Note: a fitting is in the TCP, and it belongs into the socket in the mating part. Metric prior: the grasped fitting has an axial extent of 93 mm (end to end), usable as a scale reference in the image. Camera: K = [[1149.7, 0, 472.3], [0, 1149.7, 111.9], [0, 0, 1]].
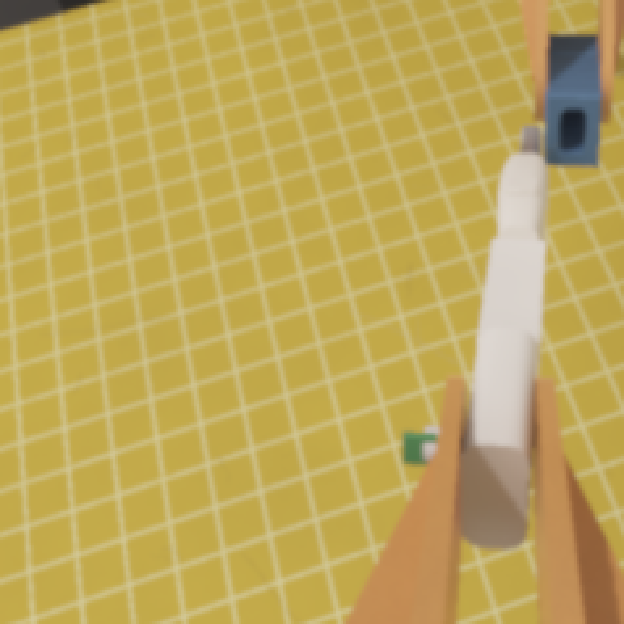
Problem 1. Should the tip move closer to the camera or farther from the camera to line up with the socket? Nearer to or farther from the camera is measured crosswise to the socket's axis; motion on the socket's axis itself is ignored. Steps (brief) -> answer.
Tip at (531, 145), socket at (572, 131)
Gap along the axis ≈ 2.1 mm
Pushed straight in, it lands at (531, 140)
Its miss has a component of 8.8 px farther from the camera
Scale that way ≈ 4.82 px/mm
Offset = 8.8 / 4.82 = 1.8 mm
So: Closer

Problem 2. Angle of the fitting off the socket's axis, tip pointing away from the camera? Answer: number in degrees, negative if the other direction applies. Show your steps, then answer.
If it were straight, the fitting would be seen about 26° from end-on
It's seen about 25° from end-on
Its rear end leans 26 - 25 = 1° closer to the camera, so its tip points farther from the camera
So: 1

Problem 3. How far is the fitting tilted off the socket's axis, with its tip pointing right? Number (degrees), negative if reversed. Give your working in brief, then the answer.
Tip at (531, 145)
50 mm back along its center line: (516, 291)
If it were straight, that would be at (523, 296)
The difference has a component of 7.7 px left
At about 6.84 px/mm, that's 7.7 / 6.84 = 1.1 mm
Its rear end leans asin(1.1 / 50) = 1° that way, so its tip points right
So: 1

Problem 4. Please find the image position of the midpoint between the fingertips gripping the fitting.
(500, 419)

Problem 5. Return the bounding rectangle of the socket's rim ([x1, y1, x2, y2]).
[559, 109, 586, 154]

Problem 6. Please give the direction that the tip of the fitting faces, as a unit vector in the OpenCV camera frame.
[0.09, -0.40, 0.91]

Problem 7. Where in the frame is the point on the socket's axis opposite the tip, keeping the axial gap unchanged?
(572, 136)

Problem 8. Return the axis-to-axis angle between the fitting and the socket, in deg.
2 deg
